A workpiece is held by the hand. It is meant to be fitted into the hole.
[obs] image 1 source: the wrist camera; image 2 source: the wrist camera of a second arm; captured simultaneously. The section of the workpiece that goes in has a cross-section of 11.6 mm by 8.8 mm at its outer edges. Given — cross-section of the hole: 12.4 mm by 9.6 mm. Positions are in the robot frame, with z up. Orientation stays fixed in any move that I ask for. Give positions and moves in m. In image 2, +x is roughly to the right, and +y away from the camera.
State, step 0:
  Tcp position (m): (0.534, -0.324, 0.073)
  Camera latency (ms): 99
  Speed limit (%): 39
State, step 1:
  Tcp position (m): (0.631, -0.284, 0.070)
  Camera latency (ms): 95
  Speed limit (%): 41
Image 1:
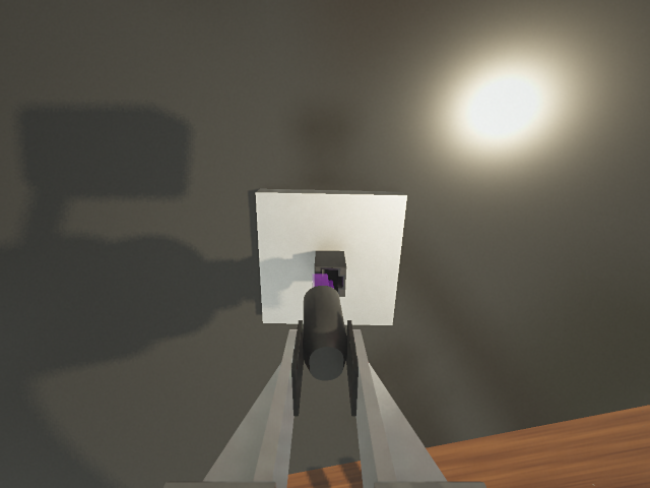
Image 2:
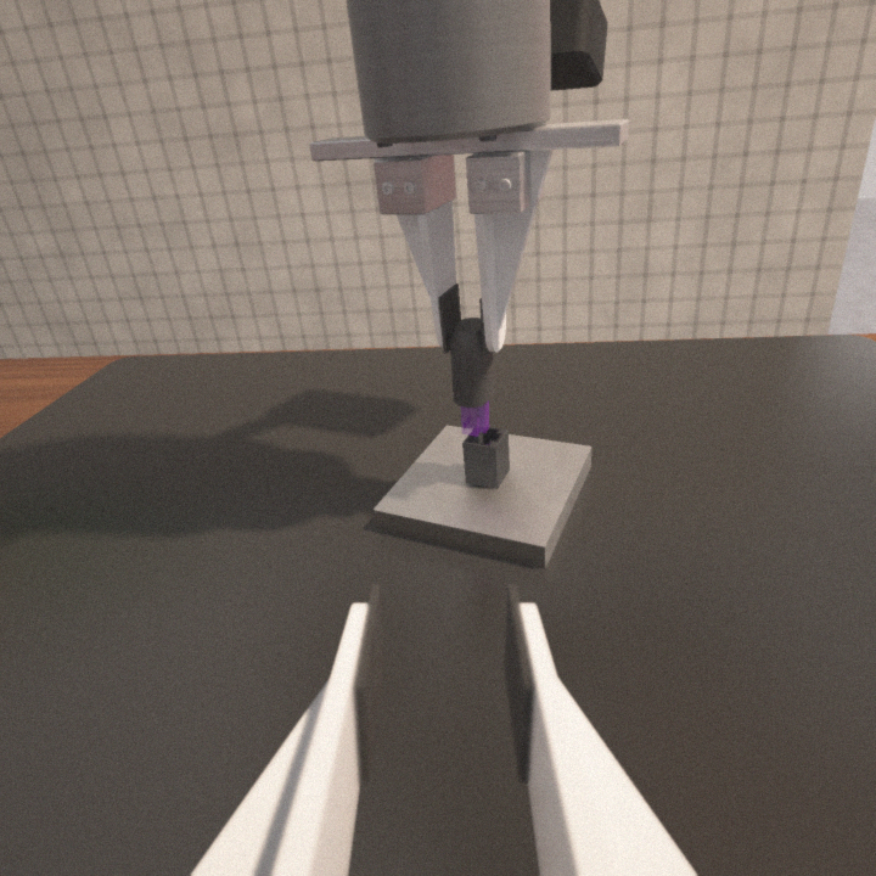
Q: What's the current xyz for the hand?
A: (0.631, -0.284, 0.070)

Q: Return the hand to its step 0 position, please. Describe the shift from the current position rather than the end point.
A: (-0.097, -0.040, 0.003)

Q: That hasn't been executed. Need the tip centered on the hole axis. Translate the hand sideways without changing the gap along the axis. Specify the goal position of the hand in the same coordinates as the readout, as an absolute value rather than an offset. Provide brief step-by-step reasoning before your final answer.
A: Now at (0.631, -0.284, 0.070)
Move by (0.004, -0.002, 0.000)
x: 0.631 + 0.004 = 0.635
y: -0.284 - 0.002 = -0.286
z: 0.070 + 0.000 = 0.070
So: (0.635, -0.286, 0.070)
